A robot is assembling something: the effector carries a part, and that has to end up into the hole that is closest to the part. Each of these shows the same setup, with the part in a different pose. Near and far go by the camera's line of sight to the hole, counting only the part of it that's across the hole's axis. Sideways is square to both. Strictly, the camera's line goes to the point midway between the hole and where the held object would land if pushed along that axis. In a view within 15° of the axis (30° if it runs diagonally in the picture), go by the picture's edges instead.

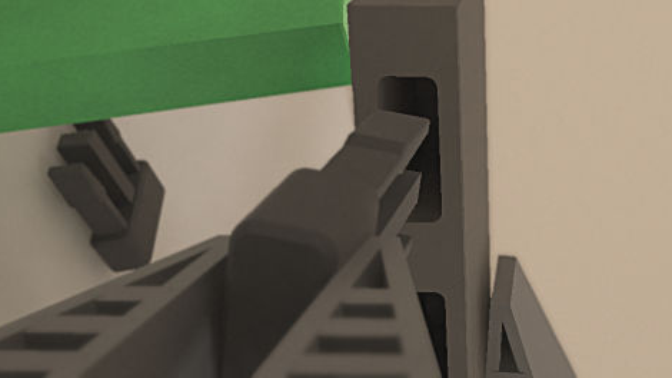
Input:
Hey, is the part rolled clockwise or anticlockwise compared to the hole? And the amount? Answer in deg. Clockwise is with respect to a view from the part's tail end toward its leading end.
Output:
10° clockwise
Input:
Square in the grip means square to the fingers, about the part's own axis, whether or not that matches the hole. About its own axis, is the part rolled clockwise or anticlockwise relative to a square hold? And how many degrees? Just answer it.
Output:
10° clockwise
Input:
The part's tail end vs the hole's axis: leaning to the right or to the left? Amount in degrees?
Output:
4° left
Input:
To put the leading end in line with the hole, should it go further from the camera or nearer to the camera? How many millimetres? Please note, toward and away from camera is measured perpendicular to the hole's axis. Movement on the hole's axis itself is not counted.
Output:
0 mm

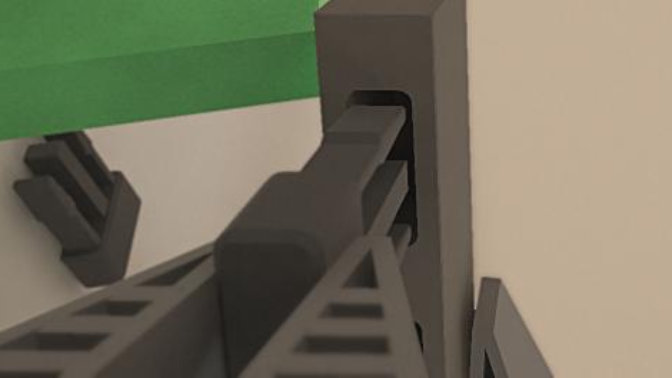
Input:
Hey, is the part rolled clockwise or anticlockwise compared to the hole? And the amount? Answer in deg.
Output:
0°
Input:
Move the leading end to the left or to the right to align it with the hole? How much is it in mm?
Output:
0 mm
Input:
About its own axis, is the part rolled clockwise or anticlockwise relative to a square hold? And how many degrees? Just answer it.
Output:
0°
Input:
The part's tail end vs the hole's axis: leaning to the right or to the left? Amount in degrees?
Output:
0°
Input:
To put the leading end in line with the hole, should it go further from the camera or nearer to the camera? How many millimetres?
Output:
0 mm

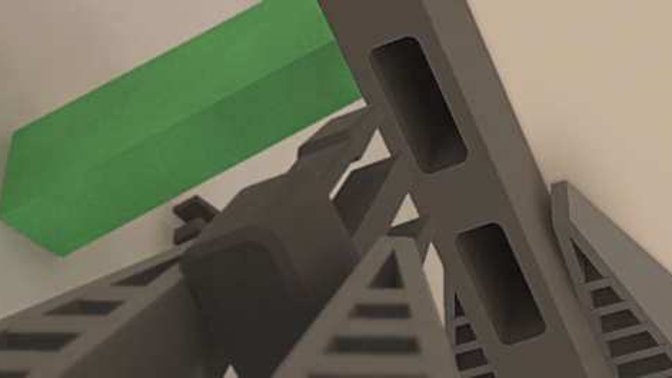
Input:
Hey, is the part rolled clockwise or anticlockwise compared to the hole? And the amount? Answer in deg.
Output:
0°
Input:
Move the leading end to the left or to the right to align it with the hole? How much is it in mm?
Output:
0 mm
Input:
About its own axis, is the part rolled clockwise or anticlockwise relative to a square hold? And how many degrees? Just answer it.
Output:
21° anticlockwise
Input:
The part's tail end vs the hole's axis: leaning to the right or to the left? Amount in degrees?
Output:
0°
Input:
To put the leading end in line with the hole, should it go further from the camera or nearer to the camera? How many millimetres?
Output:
0 mm
